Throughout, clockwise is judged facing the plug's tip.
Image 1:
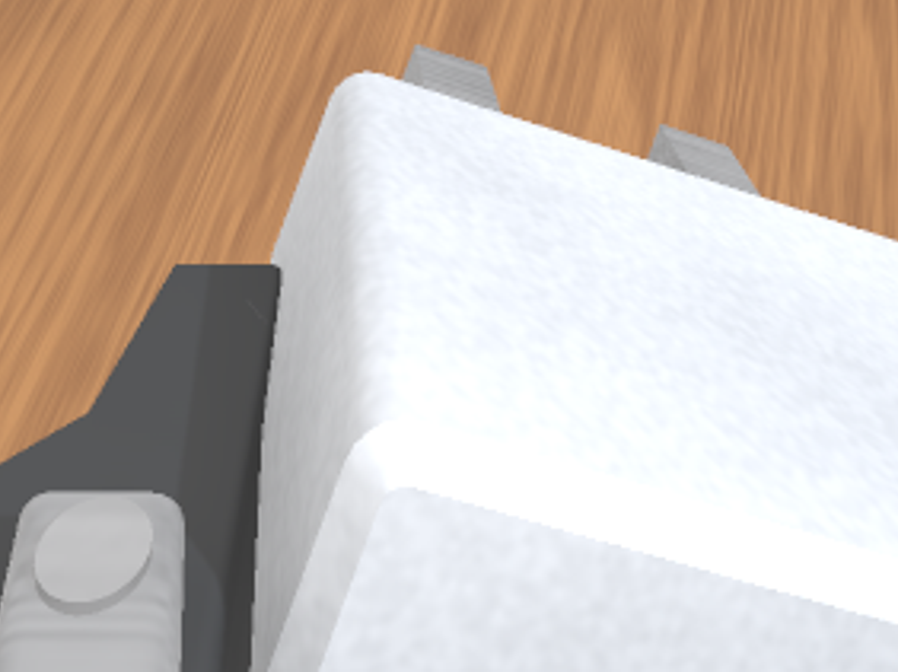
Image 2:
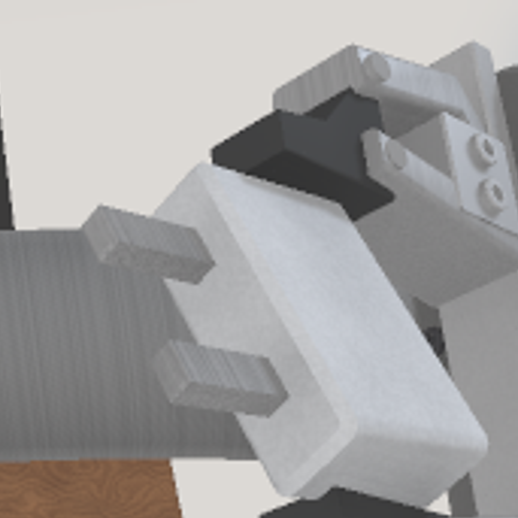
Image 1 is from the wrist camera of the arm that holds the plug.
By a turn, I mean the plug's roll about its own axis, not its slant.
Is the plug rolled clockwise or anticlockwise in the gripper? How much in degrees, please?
19° anticlockwise
